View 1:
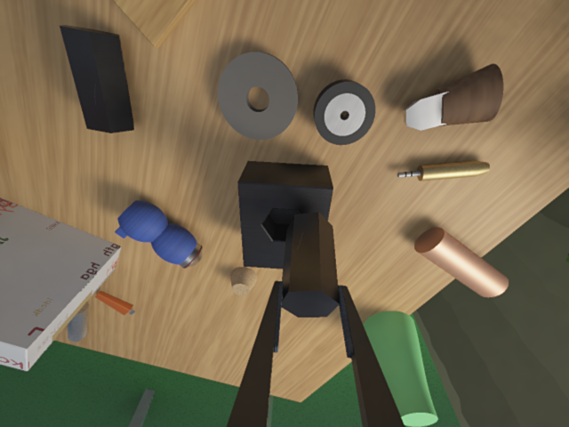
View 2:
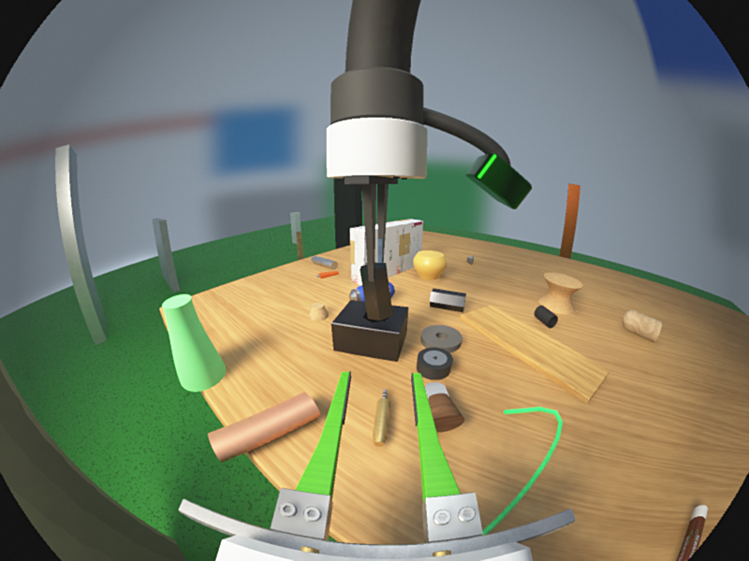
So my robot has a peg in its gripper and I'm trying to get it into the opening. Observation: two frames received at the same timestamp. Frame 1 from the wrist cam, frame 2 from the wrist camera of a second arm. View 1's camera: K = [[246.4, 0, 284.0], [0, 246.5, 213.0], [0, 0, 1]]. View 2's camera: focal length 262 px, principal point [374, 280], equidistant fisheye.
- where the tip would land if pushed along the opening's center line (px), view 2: [380, 323]
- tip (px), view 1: [309, 228]
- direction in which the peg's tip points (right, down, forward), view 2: [0.14, 0.94, 0.30]
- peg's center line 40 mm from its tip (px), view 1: [308, 292]
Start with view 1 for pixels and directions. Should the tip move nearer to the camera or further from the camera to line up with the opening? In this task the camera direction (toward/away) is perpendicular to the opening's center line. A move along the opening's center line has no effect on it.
further
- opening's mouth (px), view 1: [284, 226]
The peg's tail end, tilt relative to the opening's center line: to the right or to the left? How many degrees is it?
left, 2 degrees
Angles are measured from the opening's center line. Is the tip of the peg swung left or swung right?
It's swung right.
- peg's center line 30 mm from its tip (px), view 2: [375, 283]
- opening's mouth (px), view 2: [376, 315]
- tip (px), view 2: [380, 314]
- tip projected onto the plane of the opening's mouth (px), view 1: [308, 217]
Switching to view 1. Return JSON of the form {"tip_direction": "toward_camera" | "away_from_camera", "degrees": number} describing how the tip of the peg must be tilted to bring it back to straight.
{"tip_direction": "away_from_camera", "degrees": 9}
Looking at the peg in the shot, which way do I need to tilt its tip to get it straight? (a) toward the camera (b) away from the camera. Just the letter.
b
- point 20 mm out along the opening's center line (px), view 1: [282, 247]
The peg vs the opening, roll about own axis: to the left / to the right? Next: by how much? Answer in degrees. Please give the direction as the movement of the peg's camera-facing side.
left, 14 degrees
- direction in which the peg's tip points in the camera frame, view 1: [0.08, -0.67, 0.74]
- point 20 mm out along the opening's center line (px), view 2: [376, 297]
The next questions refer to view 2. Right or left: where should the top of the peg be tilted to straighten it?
right
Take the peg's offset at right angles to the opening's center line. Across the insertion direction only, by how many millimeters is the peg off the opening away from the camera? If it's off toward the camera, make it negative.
-16 mm
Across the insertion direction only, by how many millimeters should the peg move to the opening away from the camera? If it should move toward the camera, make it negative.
+16 mm
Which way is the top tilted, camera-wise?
Away from the camera.
